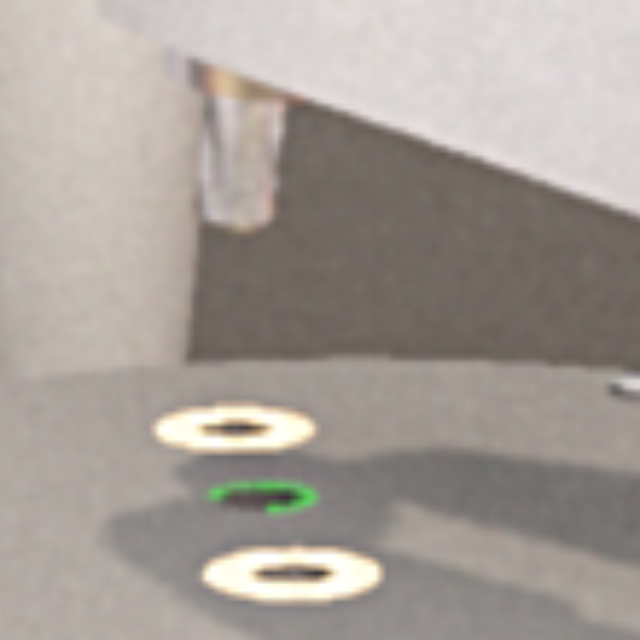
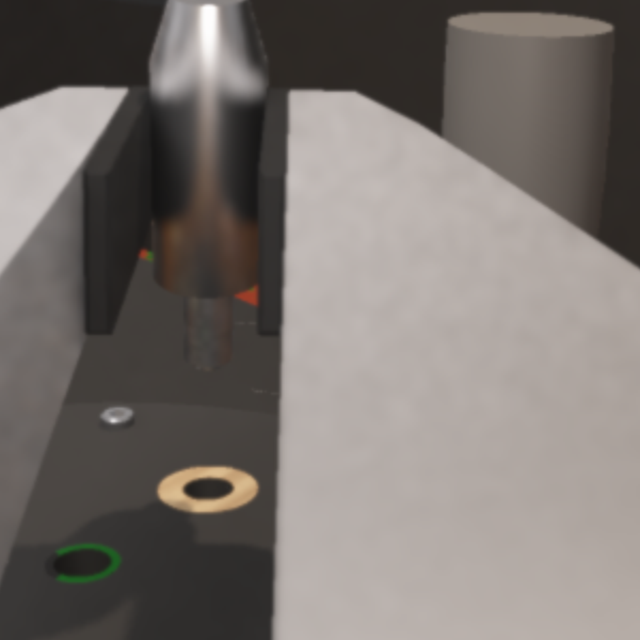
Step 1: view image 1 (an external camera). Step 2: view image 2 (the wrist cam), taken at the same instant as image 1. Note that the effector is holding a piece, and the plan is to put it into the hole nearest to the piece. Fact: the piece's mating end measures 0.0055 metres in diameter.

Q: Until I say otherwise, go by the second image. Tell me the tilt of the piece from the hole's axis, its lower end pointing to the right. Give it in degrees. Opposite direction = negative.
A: 0
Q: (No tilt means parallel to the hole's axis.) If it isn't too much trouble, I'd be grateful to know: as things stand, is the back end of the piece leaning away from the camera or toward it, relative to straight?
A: Toward
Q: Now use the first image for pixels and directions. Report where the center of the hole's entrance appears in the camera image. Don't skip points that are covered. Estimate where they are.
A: (234, 429)
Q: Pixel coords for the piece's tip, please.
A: (231, 223)
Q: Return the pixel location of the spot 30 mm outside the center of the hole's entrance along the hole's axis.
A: (231, 14)
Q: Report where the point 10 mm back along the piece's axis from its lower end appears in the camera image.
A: (246, 89)
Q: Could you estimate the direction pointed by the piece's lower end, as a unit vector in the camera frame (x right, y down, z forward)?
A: [-0.11, 0.93, 0.35]
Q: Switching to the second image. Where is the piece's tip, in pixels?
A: (208, 361)
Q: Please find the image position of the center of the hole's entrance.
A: (208, 488)
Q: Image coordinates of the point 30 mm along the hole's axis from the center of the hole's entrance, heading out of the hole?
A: (209, 230)
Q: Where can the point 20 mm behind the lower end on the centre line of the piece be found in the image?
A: (208, 195)
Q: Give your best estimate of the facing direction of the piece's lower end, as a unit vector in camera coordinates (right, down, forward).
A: [-0.05, 0.94, 0.35]
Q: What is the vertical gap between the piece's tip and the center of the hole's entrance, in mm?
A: 15.0
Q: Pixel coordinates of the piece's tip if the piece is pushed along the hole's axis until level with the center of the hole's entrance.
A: (208, 488)
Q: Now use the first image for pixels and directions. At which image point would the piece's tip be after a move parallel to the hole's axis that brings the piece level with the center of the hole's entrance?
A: (233, 429)
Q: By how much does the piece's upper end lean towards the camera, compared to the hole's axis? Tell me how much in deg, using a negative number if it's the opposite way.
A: 7
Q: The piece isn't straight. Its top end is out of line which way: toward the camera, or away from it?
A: toward
